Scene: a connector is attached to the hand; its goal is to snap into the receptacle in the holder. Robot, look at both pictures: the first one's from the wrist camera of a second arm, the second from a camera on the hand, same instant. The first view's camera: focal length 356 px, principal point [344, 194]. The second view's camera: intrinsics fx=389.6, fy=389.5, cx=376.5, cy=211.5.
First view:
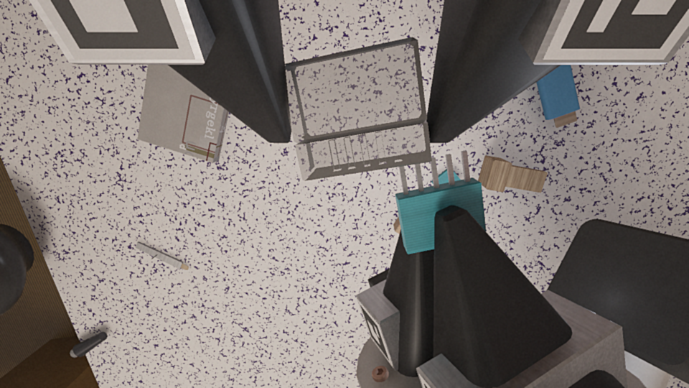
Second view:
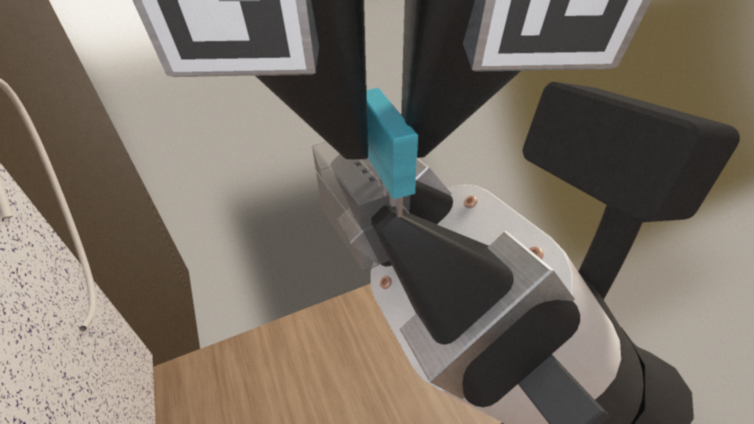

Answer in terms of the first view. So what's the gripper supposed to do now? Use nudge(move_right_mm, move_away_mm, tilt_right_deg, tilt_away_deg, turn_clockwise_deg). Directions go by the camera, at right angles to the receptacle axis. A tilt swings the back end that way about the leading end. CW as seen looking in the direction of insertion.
nudge(-14.4, -0.1, -1, -1, -9)
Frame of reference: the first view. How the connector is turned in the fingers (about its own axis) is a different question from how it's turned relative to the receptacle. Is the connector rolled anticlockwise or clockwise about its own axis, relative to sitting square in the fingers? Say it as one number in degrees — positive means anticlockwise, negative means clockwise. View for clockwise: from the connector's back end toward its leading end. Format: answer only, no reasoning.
19
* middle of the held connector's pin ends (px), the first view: [432, 157]
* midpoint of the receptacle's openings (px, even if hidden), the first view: [367, 165]
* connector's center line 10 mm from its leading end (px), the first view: [438, 200]
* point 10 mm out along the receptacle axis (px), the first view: [374, 206]
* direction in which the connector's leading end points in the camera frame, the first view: [-0.21, -0.94, -0.28]
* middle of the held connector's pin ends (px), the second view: [386, 194]
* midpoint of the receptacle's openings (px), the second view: [357, 163]
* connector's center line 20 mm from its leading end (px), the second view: [385, 114]
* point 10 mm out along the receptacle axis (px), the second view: [355, 127]
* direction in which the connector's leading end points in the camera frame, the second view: [0.03, 0.71, 0.70]
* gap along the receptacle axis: 0.5 mm
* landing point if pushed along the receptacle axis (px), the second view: [386, 196]
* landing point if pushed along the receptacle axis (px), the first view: [432, 155]
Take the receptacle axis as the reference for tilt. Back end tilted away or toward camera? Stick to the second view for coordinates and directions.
toward
